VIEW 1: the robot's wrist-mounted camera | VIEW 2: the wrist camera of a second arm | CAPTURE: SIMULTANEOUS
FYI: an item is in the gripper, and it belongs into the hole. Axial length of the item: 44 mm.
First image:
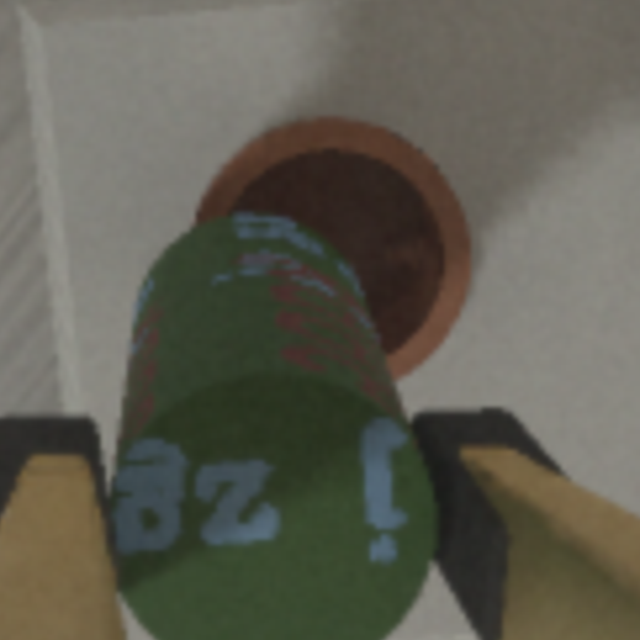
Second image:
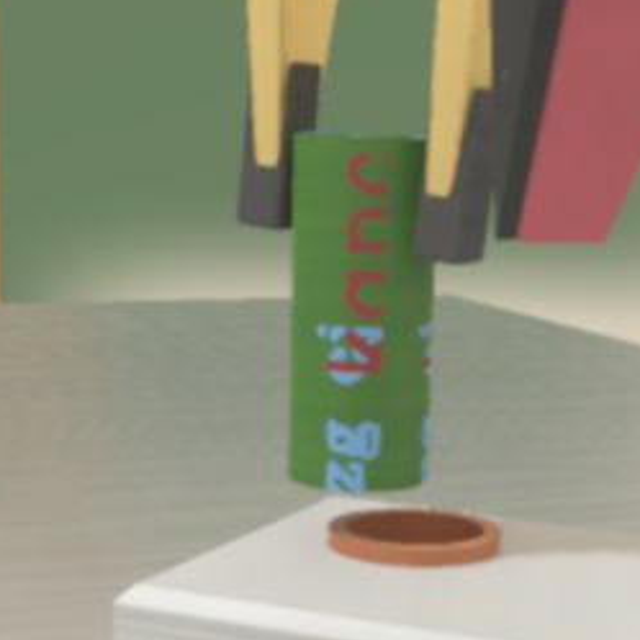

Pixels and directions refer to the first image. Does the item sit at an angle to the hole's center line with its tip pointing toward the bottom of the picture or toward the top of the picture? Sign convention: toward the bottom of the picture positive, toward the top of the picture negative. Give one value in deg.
0
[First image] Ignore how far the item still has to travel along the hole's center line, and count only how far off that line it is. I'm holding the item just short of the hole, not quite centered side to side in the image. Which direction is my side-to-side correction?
Rightward.
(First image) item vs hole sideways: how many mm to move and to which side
7 mm, right
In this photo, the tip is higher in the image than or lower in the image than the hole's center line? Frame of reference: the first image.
lower
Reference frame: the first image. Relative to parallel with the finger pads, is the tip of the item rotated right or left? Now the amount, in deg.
right, 6°
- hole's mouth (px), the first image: [331, 262]
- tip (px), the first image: [250, 328]
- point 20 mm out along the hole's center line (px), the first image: [351, 324]
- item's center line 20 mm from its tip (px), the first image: [258, 404]
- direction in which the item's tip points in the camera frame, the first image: [0.09, -0.34, 0.94]
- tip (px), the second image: [357, 477]
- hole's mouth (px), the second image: [414, 527]
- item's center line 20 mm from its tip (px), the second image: [361, 325]
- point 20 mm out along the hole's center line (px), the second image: [419, 377]
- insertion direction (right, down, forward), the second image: [-0.03, 0.98, 0.21]
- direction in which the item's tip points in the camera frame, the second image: [-0.03, 0.98, 0.21]
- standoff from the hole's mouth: 7 mm
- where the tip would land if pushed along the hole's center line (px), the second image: [356, 526]
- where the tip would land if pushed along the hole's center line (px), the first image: [248, 307]
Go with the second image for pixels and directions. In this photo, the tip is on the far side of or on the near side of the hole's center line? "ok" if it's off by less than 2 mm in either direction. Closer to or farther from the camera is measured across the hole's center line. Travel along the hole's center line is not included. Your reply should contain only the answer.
ok
